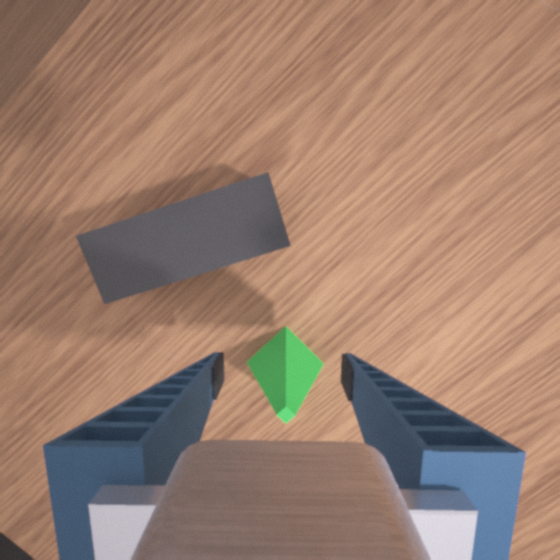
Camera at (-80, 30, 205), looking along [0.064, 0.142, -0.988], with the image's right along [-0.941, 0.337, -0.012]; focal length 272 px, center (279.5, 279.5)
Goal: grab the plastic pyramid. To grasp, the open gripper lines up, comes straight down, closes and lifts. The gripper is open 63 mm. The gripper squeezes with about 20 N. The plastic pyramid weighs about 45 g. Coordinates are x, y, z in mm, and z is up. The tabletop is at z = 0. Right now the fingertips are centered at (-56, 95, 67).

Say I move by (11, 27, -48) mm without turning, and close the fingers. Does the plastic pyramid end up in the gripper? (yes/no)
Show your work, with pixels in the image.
Open fingertips: (238, 372) and (324, 373)
Their height above the table: 19 mm
Way in: clear.
The fingers overlap it by 46 mm from their tips.
Width at the pads: 46 mm
Once gripped, the pads press on it about 20° from head-on.
Weight: about 45 g
Center of mass: (285, 375), 1 mm horizontally from the middle of where it's gripped
The pads can hold that.
Answer: yes
